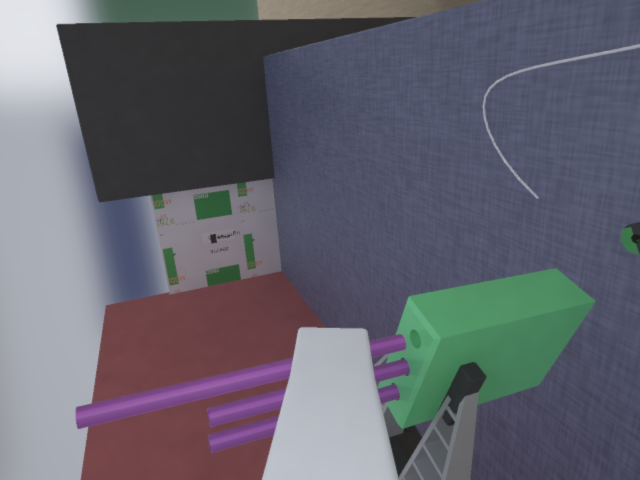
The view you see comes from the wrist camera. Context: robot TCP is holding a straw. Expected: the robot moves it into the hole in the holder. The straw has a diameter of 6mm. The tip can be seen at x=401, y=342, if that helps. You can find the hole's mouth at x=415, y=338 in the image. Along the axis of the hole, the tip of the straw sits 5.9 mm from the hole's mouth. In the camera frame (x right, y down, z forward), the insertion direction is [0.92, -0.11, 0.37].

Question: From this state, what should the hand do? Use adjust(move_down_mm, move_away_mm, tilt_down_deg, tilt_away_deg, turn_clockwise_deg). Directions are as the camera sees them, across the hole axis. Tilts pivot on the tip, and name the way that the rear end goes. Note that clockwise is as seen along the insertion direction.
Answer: adjust(0.0, 0.0, 0, 0, 0)
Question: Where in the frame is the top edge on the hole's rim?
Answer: x=412, y=329
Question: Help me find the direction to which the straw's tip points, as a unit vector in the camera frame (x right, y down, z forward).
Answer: [0.92, -0.11, 0.37]
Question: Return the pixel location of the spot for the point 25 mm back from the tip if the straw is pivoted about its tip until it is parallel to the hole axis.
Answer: x=339, y=356
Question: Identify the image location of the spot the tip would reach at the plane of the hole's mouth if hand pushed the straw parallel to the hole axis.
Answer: x=415, y=338
